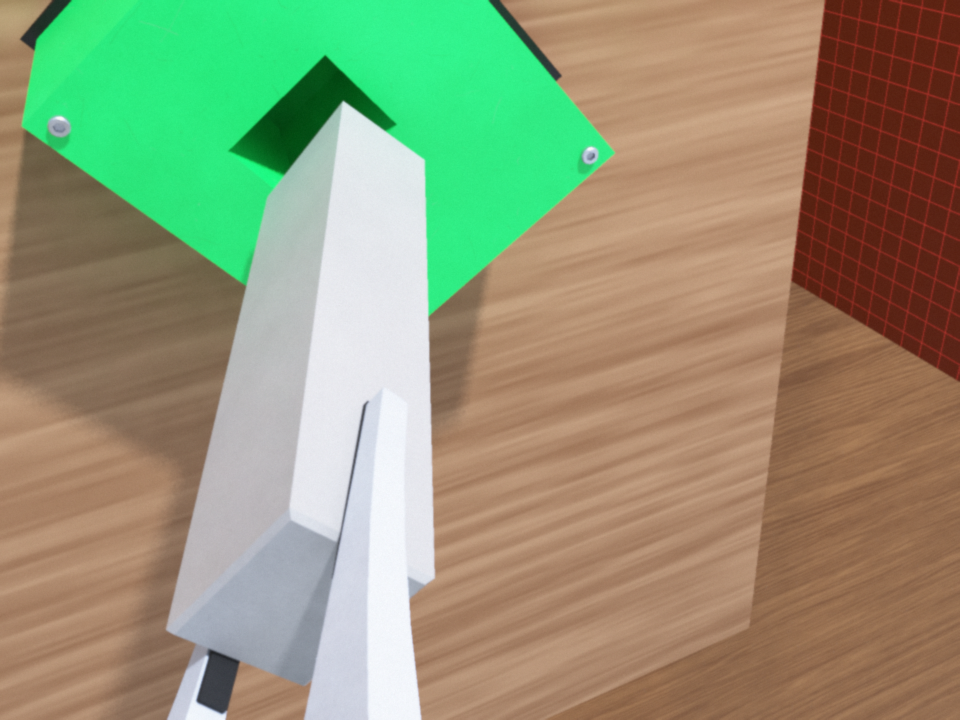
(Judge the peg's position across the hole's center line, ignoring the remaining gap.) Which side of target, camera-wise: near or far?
Far.
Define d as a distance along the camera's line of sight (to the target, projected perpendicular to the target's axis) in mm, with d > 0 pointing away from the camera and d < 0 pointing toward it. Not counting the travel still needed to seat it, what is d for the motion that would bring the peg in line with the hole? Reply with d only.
-6.8
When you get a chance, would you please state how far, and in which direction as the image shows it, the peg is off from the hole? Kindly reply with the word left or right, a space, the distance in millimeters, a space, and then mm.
right 3.9 mm
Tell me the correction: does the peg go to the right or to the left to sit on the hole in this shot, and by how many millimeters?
To the left, 3.9 millimeters
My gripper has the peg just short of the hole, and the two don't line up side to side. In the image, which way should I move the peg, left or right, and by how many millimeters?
Left, 3.9 mm
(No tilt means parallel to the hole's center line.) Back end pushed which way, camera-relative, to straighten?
Away from the camera.
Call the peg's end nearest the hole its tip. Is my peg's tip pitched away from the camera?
Yes.
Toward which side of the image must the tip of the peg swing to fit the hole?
Left
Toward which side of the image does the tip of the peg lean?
Right
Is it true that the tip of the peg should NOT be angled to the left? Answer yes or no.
no
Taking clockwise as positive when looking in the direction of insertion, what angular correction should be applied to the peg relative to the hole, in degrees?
10.3°
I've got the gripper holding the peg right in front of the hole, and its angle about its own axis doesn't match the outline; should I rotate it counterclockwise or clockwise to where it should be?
Rotate it 10.3° clockwise.
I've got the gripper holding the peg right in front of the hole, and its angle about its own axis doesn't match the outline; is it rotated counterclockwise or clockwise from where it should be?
It's rotated 10.3° counterclockwise from where it should be.
